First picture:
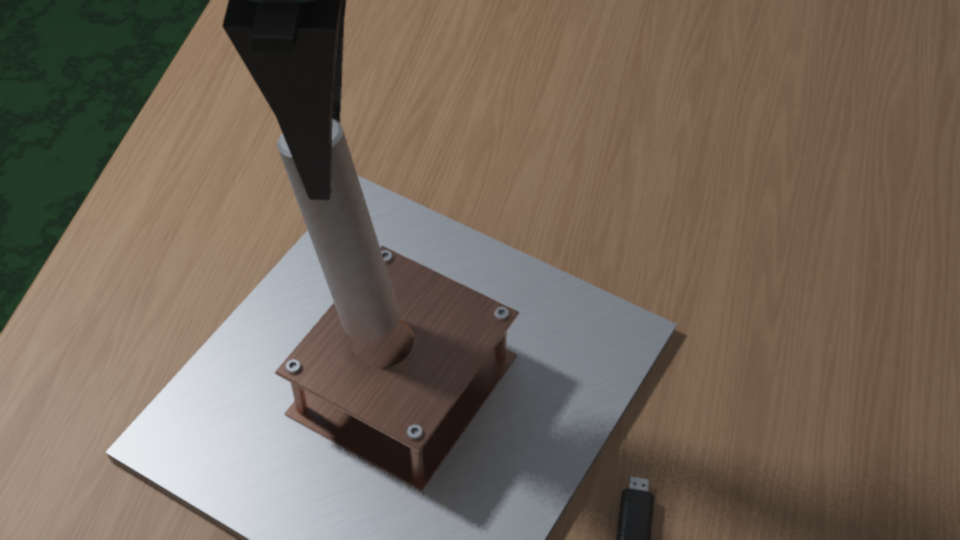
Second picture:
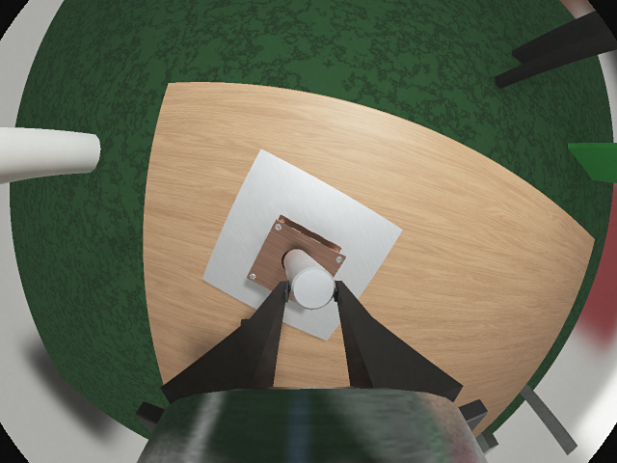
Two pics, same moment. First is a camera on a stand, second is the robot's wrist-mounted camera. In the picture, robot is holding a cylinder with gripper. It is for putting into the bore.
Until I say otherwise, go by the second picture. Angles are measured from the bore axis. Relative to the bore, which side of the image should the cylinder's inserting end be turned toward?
Right

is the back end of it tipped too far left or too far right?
right

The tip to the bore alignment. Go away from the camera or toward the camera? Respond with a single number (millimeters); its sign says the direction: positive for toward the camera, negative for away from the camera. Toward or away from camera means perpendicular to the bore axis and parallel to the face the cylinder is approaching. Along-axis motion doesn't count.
-4.4

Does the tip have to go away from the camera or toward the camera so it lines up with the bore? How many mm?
away, 4.4 mm

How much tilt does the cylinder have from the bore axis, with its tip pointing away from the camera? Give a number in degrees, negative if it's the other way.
13
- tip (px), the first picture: (372, 321)
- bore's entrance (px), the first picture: (382, 341)
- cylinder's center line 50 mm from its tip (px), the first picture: (341, 230)
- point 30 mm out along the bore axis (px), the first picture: (378, 298)
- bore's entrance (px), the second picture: (294, 262)
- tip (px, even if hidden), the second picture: (296, 261)
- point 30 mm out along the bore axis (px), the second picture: (291, 273)
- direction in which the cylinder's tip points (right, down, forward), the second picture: [-0.15, -0.02, 0.99]
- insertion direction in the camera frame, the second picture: [0.01, -0.21, 0.98]
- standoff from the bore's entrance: 10.2 mm
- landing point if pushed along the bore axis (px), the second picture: (297, 258)
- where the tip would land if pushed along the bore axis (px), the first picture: (373, 335)
